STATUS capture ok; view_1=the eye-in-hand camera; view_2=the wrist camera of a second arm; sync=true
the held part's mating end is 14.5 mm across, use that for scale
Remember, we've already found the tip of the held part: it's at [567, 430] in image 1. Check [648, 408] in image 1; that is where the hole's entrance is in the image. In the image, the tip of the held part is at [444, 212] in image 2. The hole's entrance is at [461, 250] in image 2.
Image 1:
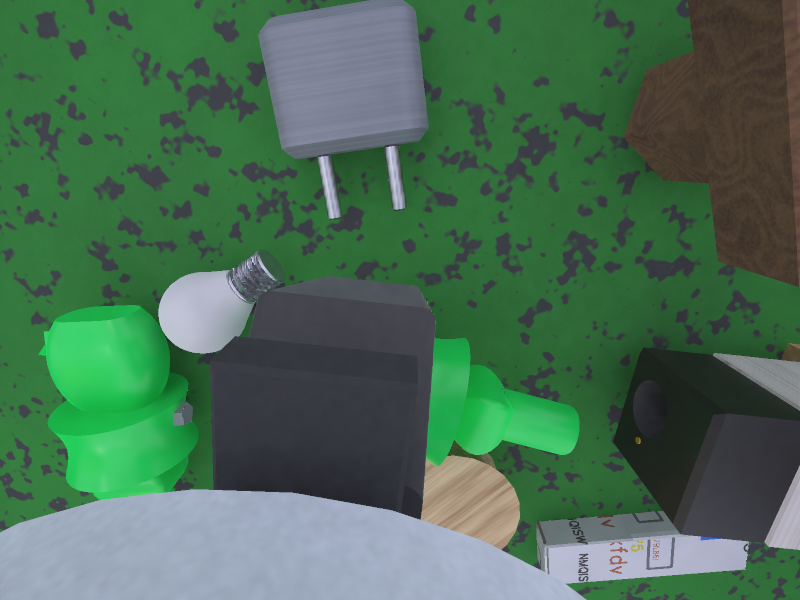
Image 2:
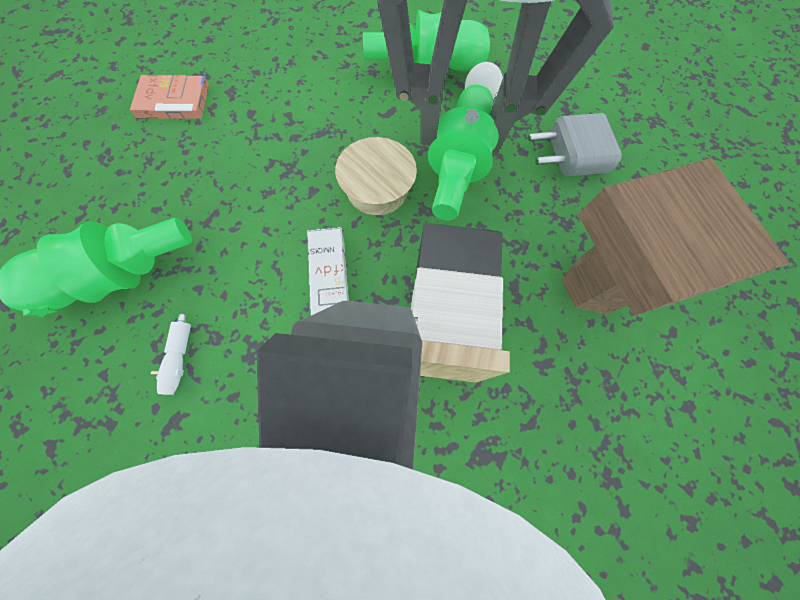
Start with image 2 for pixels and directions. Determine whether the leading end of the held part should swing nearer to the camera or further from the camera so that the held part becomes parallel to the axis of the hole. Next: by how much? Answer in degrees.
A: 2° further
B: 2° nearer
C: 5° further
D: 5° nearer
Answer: A
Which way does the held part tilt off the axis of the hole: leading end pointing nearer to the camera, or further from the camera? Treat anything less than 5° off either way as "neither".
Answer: neither
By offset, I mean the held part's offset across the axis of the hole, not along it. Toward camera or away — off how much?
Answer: 1.3 mm toward the camera.
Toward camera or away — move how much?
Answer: 1.3 mm away from the camera.
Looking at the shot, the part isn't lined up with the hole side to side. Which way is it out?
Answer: Left
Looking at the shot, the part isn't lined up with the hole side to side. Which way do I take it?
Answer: Right
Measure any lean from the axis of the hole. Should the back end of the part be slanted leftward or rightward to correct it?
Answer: It should be slanted leftward.
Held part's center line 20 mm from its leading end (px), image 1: [502, 413]
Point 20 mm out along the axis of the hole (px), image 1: [580, 401]
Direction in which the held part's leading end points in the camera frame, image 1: [0.96, 0.26, 0.05]
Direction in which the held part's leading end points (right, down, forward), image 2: [-0.27, 0.91, -0.31]
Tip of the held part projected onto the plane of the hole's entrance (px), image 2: [441, 248]
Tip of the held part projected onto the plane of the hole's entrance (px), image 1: [639, 438]
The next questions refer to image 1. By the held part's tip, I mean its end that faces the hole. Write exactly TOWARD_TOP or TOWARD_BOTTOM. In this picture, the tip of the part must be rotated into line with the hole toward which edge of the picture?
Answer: TOWARD_TOP
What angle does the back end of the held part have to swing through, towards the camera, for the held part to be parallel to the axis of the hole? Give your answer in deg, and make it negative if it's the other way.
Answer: -4
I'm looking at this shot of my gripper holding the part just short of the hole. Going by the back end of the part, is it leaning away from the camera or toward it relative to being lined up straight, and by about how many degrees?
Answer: Toward the camera, 4°
